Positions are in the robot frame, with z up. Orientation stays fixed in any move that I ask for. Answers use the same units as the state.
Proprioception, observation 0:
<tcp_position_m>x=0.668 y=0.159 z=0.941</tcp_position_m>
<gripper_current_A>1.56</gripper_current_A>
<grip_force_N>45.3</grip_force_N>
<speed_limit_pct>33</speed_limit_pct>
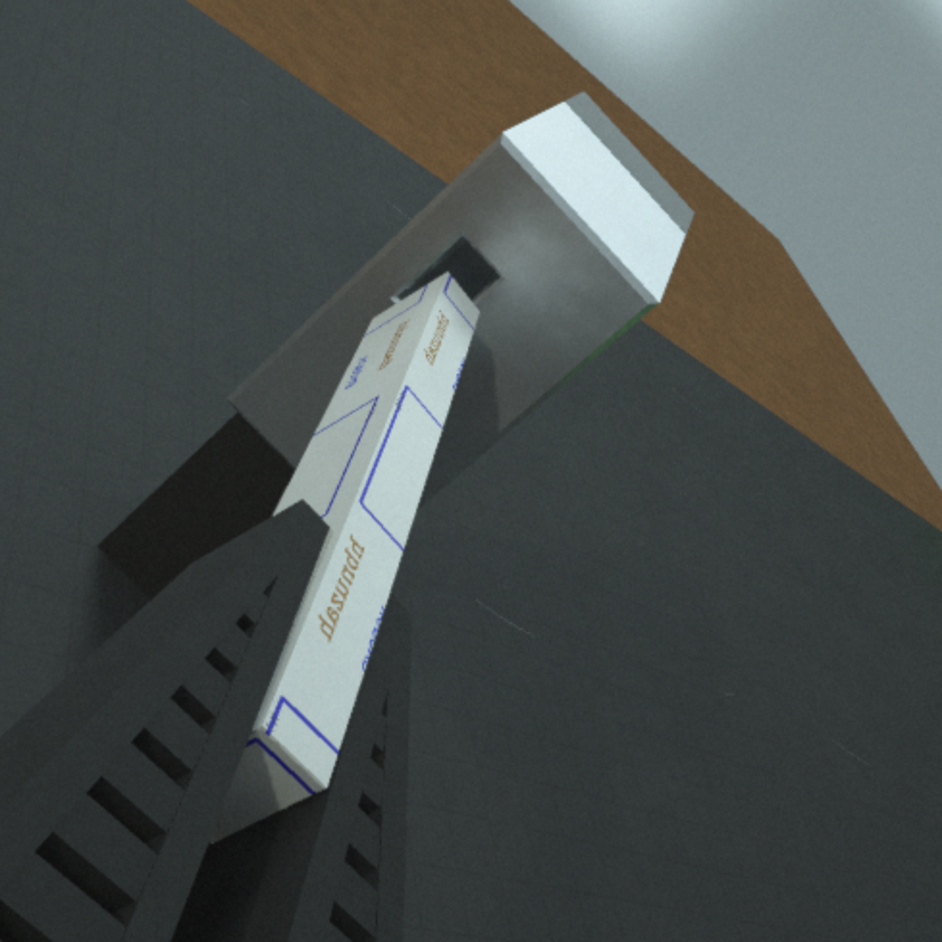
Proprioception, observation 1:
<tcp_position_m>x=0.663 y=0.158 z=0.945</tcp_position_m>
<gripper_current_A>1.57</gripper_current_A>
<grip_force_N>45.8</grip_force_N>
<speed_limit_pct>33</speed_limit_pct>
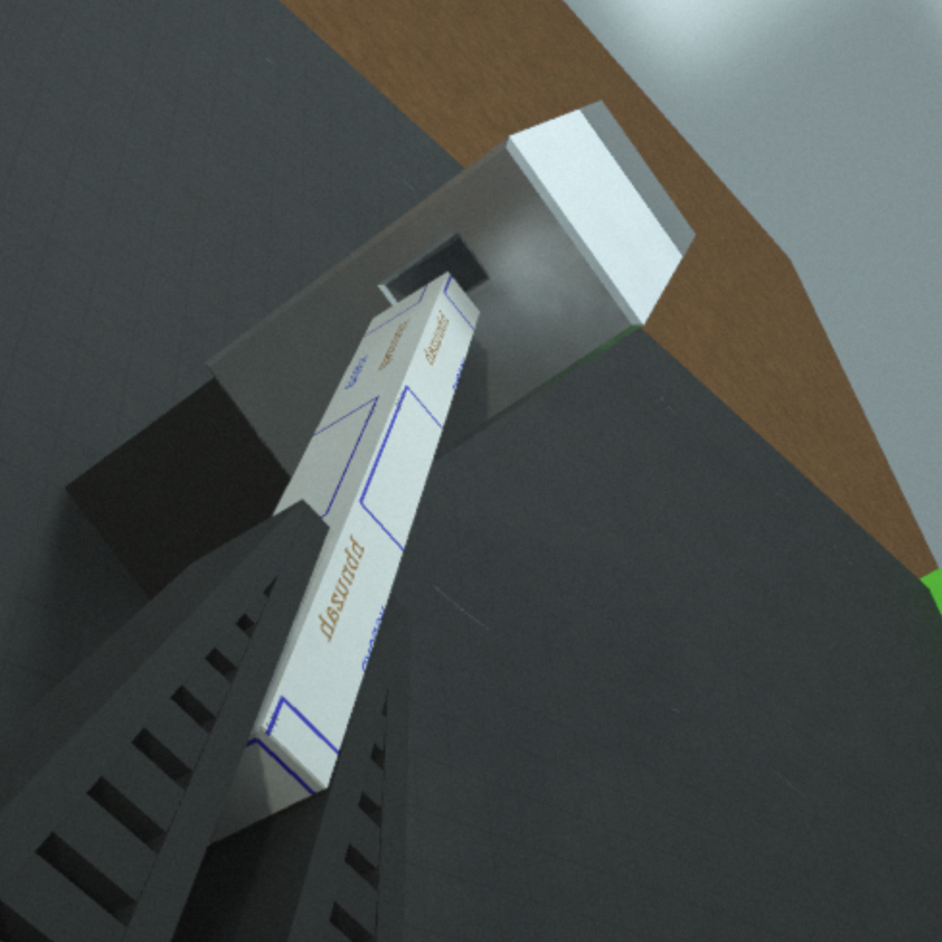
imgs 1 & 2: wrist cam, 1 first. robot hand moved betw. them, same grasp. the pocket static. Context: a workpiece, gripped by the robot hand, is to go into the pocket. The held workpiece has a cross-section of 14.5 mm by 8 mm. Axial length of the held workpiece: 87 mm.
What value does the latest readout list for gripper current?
1.57 A
